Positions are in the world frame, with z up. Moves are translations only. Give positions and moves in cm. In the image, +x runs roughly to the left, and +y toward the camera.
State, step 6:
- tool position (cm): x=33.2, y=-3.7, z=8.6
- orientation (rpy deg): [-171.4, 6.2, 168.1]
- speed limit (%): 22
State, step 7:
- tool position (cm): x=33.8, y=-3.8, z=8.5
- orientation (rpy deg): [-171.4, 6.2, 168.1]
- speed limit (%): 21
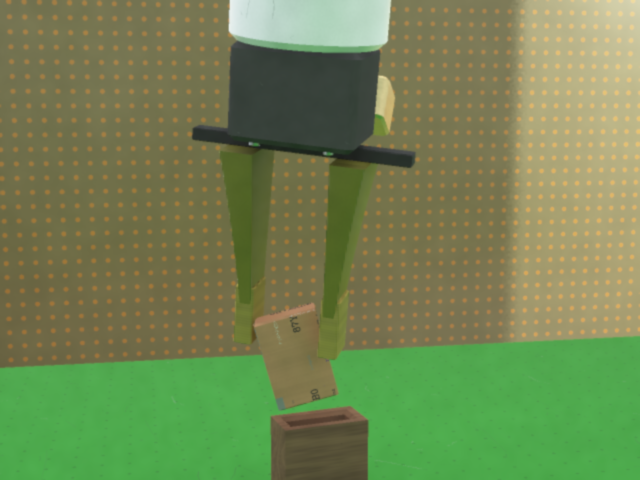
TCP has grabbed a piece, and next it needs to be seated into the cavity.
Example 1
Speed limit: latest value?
21%
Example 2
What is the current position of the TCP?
x=33.8, y=-3.8, z=8.5
